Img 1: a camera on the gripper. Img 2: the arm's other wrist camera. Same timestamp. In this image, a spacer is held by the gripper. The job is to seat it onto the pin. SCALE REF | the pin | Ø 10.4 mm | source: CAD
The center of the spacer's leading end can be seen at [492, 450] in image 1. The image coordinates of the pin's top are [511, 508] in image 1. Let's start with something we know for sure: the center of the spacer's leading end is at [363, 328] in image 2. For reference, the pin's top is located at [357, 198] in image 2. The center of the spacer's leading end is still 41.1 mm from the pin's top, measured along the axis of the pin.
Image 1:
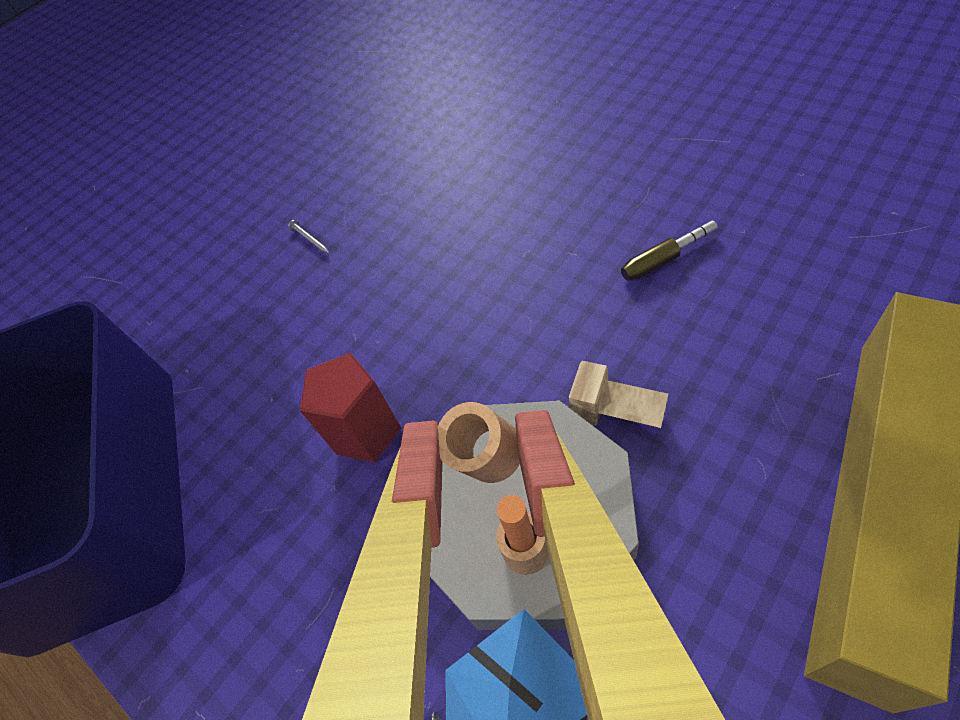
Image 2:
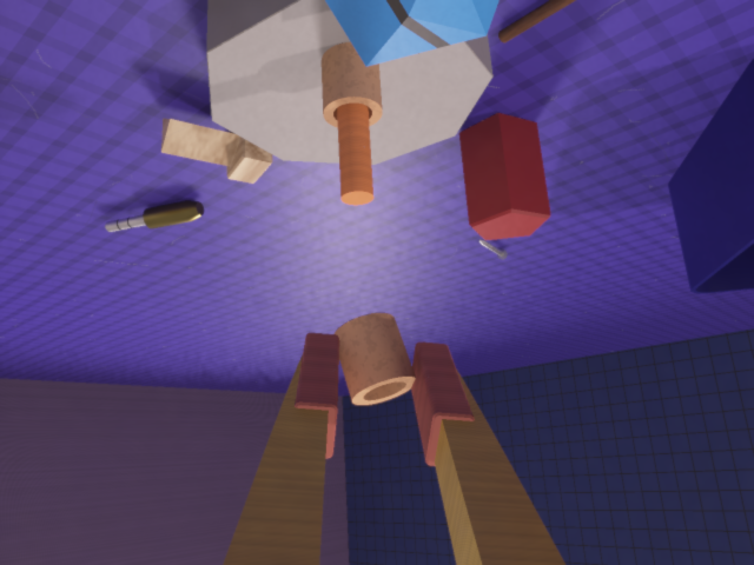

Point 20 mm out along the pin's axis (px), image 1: [503, 487]
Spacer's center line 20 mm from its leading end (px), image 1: [468, 436]
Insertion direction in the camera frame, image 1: [0.16, 0.55, 0.82]
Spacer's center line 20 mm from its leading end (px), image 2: [384, 389]
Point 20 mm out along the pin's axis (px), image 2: [360, 258]
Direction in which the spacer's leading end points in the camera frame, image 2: [-0.30, -0.85, 0.44]
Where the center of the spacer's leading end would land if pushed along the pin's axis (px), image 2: [357, 202]
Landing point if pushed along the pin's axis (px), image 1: [509, 500]
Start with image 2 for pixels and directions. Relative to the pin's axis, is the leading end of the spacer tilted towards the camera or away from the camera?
Away
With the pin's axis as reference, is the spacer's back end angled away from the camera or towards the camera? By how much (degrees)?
Towards, 11°
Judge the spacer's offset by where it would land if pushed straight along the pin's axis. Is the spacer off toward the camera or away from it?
away
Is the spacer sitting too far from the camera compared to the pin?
Yes
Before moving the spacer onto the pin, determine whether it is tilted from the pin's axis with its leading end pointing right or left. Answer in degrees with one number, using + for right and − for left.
-14
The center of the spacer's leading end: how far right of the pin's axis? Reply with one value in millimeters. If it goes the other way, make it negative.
-0.1
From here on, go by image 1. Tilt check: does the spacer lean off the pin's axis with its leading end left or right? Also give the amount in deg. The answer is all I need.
Right, 15°
